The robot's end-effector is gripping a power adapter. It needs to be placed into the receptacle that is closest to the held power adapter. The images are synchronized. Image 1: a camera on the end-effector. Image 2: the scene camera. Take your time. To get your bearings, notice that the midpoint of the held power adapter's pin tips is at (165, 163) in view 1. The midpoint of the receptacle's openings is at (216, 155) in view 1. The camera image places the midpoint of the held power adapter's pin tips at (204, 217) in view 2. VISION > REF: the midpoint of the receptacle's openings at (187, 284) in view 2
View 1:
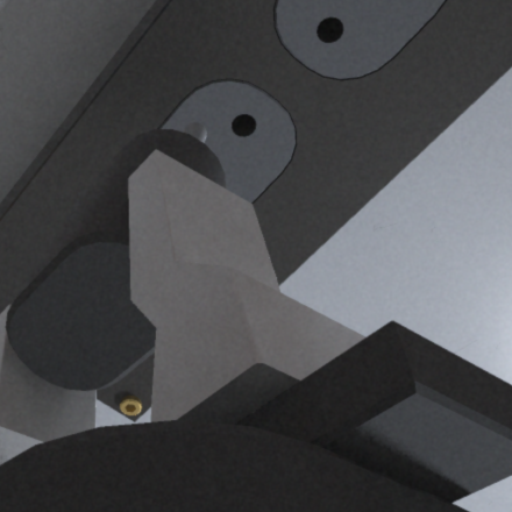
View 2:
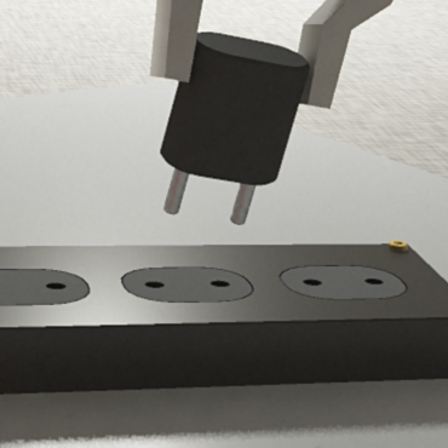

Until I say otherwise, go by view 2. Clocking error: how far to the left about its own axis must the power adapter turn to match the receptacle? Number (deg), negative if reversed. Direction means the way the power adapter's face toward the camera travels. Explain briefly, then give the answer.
Across its tip, its midline runs from (163, 210) to (244, 223)
Matched to the receptacle, that would run from (163, 211) to (244, 223)
So it's rolled about 1° to the left
Answer: -1
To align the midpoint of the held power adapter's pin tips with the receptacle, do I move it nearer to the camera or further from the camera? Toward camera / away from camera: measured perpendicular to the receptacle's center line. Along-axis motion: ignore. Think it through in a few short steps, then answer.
View 2: tip at (204, 217), receptacle at (187, 284)
View 1: tip at (165, 163), receptacle at (216, 155)
Let g be the gap along the axis, d the offset away from view 2's camera, and s the offset to the right in view 2
s ≈ 3.2 mm
In view 2 it looks 18.5 mm out along the axis: 0.94 g + 0.33 d = 18.5
In view 1 it looks 0.2 mm out along the axis: 0.42 g + 0.79 d + 0.45 s = 0.2
Solving: g = 24.9 mm, d = -14.8 mm
Answer: Further
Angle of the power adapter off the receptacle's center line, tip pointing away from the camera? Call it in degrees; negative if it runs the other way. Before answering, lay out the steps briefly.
If it were straight, the power adapter would be seen about 73° from end-on
It's seen about 68° from end-on
Its back end leans 73 - 68 = 5° nearer to the camera, so its tip points further from the camera
Answer: 5
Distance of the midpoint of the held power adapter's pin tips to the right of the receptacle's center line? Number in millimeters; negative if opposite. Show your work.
Tip at (204, 217), receptacle at (187, 284)
Gap along the axis ≈ 24.7 mm
Pushed straight in, it lands at (197, 302)
Its miss has a component of 11.6 px to the right
Scale that way ≈ 3.58 px/mm
Offset = 11.6 / 3.58 = 3.2 mm
Answer: 3.2
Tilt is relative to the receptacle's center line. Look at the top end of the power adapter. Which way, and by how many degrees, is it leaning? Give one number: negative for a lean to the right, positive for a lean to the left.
-11°
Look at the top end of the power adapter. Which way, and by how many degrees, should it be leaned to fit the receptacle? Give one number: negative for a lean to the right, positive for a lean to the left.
+11°
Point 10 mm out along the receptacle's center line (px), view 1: (219, 174)
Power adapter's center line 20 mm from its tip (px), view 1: (141, 214)
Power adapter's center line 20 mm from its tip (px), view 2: (222, 150)
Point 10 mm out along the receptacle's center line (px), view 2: (189, 250)
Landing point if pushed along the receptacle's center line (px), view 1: (166, 117)
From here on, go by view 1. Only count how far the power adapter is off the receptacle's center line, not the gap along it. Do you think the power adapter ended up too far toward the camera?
Yes
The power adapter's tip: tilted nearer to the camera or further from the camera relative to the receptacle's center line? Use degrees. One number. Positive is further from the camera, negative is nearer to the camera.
-2
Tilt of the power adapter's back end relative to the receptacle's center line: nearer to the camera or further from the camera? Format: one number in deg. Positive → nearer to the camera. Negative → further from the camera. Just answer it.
-2
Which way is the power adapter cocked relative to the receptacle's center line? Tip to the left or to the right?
Right
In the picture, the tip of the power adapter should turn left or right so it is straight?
left
